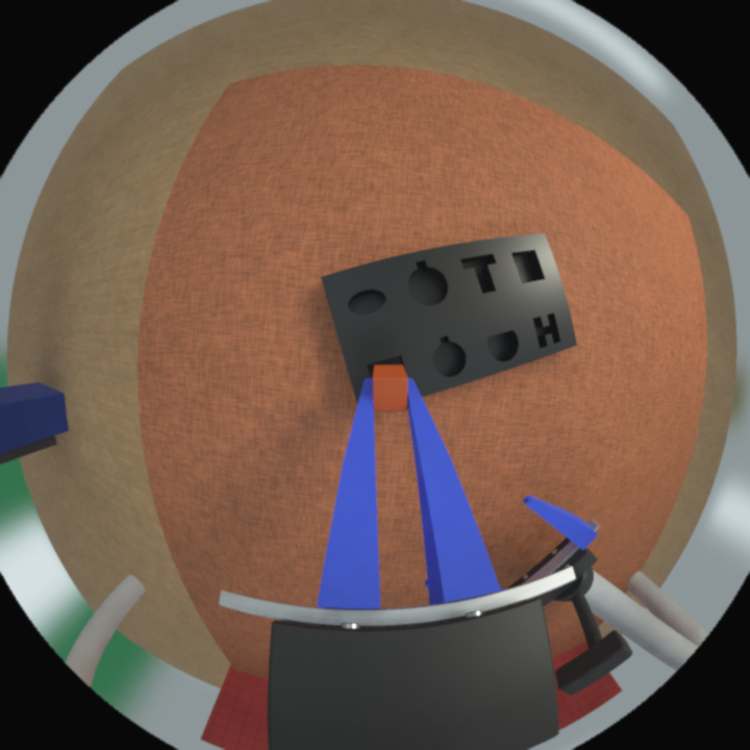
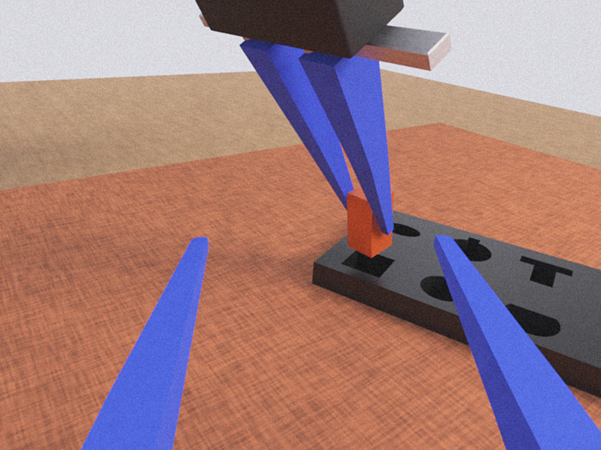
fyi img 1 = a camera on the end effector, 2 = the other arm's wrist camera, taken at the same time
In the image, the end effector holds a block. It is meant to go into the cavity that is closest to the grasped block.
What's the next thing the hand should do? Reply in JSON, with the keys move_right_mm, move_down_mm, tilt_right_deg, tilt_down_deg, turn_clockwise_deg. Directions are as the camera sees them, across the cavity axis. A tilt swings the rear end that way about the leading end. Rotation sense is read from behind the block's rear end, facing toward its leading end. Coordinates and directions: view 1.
{"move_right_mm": 0.9, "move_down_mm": 0.0, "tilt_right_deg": 2, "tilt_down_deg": -8, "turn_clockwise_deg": -16}
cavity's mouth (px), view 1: [388, 377]
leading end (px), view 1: [388, 378]
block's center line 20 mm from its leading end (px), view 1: [389, 387]
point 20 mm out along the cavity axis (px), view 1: [391, 380]
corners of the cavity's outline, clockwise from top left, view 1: [366, 365], [401, 355], [410, 389], [376, 399]
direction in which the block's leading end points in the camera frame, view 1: [0.02, -0.22, 0.97]
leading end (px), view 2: [369, 246]
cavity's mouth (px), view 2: [368, 262]
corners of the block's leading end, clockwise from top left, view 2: [347, 246], [368, 234], [391, 245], [371, 258]
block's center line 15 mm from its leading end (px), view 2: [369, 222]
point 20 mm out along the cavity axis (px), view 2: [373, 230]
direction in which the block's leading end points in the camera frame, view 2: [0.07, 0.85, 0.52]
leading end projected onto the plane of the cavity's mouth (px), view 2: [367, 261]
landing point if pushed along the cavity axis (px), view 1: [387, 377]
